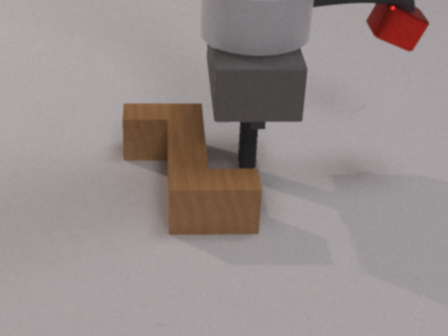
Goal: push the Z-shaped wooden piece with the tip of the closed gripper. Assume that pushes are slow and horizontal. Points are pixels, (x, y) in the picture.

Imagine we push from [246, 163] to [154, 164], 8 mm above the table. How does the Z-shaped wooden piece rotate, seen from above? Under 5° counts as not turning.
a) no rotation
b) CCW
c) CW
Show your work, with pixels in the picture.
In the picture, it goes mostly left.
The center of mass is at [186, 164]. Projected to the push's height, it's at [186, 175].
The push's line passes above the center of mass.
Pushing left, above the center of mass, turns it counterclockwise.
Answer: b
